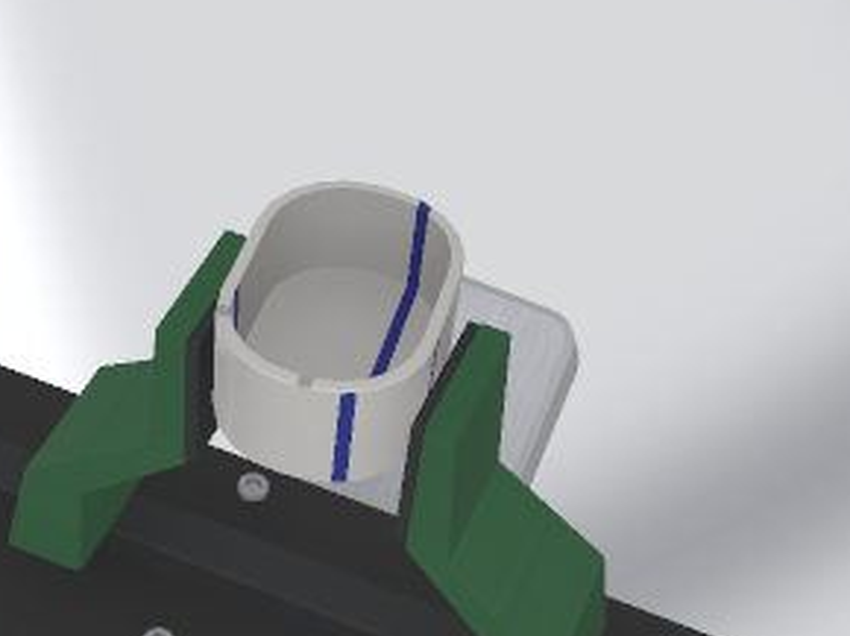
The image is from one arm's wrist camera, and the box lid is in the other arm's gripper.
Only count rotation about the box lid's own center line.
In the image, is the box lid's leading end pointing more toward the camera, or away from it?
Toward

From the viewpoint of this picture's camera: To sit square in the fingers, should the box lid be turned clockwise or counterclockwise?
Clockwise
